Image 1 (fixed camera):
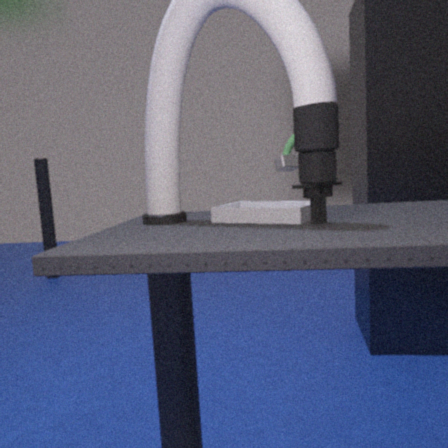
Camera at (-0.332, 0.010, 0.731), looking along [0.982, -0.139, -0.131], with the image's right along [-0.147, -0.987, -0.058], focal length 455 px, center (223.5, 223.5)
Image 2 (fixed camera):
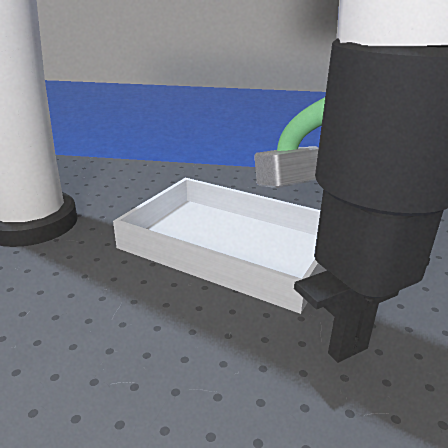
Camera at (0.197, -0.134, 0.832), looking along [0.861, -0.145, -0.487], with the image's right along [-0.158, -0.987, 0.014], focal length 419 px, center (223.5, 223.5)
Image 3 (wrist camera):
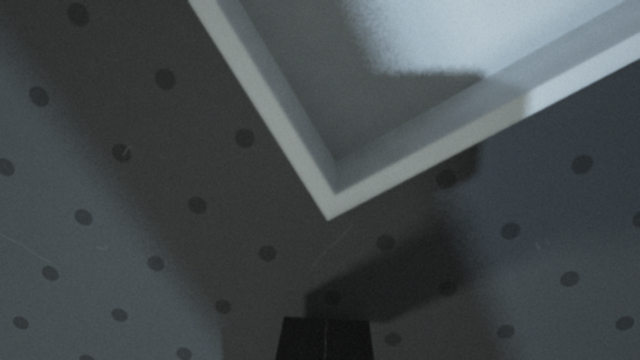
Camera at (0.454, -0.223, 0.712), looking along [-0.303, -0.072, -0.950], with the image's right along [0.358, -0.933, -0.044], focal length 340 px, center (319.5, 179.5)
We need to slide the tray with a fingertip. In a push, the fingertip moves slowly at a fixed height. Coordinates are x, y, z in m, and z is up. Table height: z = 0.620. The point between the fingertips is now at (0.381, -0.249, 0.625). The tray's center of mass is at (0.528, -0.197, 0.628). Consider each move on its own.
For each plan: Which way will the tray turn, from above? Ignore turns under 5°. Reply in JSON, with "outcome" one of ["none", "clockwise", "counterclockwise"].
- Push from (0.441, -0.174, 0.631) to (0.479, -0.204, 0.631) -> {"outcome": "counterclockwise"}
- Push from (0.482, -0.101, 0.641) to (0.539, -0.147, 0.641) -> {"outcome": "clockwise"}
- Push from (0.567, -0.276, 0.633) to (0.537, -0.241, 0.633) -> {"outcome": "clockwise"}
